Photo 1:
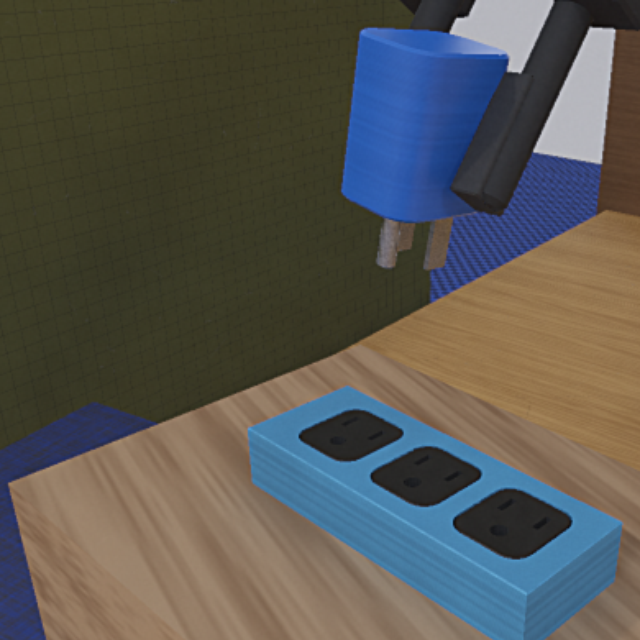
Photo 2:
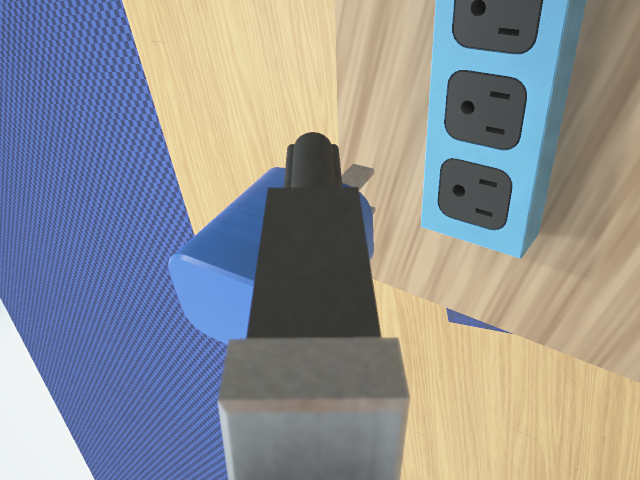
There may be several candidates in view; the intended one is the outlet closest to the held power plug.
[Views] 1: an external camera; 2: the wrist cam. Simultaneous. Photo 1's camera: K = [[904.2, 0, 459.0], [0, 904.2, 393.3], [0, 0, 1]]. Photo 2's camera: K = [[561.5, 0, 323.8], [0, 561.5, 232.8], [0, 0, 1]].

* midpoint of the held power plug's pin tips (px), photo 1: (402,261)
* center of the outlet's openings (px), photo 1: (426,474)
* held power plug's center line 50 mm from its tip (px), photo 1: (433,59)
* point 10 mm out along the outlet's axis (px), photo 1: (426,446)
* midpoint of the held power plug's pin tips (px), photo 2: (348,183)
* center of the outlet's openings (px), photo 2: (483,110)
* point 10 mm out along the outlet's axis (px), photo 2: (471,119)
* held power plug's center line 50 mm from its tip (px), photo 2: (240,301)
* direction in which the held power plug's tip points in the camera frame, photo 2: [0.50, -0.58, 0.64]
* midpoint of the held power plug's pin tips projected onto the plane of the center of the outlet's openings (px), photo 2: (456,106)
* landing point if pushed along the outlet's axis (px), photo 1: (402,488)
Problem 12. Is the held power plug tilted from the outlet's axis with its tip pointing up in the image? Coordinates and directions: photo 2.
yes
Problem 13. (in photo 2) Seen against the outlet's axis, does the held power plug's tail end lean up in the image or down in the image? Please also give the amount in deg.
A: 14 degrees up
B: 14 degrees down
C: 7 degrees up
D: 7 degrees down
D
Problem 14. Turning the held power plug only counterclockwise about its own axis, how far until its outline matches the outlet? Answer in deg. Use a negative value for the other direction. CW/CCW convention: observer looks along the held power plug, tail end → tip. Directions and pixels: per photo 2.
1
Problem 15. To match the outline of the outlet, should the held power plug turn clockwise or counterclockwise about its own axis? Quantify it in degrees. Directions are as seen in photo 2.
counterclockwise, 1 degree
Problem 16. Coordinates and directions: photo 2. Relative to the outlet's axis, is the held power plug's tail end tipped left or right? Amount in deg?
right, 5 degrees
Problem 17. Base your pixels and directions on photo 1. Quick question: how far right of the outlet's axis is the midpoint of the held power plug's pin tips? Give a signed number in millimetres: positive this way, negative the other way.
-7.1
